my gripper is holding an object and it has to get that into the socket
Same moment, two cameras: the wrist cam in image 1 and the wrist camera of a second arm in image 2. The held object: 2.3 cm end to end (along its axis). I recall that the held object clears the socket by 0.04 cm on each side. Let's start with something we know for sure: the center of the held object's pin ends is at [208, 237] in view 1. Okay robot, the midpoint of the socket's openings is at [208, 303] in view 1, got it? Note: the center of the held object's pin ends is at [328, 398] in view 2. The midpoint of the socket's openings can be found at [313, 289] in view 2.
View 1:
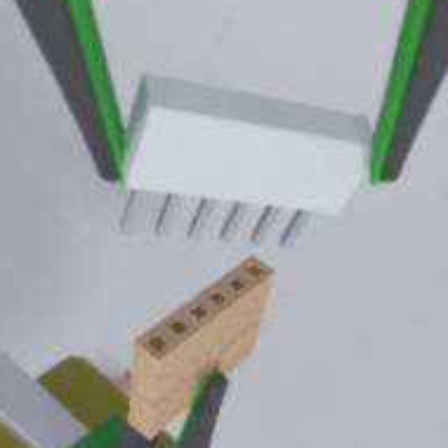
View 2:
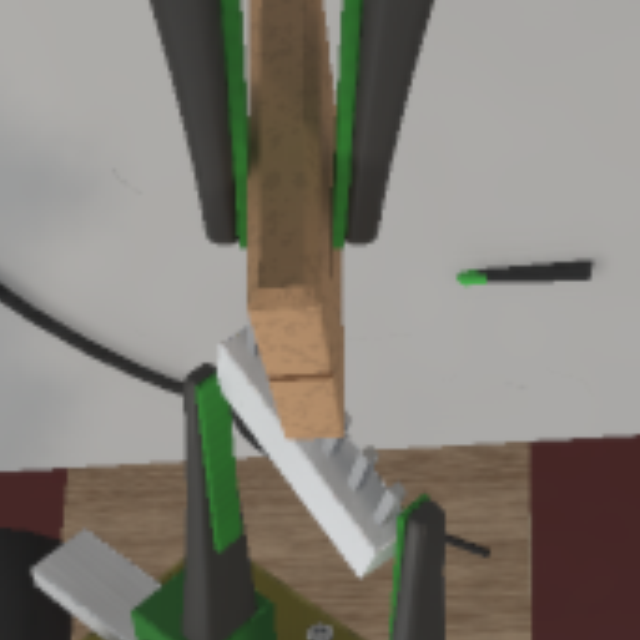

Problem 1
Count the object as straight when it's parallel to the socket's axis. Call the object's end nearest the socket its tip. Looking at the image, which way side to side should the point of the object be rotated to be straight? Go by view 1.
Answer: Right

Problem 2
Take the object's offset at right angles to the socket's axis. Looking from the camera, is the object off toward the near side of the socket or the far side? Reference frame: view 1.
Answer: Near side

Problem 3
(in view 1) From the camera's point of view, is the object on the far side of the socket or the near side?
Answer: The near side

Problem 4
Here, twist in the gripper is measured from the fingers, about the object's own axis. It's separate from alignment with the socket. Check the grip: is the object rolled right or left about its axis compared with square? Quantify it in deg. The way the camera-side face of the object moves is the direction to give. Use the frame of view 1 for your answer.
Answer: 13° right

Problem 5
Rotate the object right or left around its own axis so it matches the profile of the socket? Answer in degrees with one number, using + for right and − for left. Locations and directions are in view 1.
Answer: +36

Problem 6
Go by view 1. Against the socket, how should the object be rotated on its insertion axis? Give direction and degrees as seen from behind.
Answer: Anticlockwise 36°

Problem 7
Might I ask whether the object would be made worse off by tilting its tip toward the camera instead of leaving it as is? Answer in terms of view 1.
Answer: No
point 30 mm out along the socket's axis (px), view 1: [236, 150]
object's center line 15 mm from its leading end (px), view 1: [245, 161]
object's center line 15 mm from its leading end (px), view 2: [313, 446]
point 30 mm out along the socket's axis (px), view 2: [338, 423]
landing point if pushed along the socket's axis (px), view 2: [313, 320]
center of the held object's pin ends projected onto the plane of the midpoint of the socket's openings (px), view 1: [196, 313]

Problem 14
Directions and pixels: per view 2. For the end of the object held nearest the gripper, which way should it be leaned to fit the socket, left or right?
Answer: right

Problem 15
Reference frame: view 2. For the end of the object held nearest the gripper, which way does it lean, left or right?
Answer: left
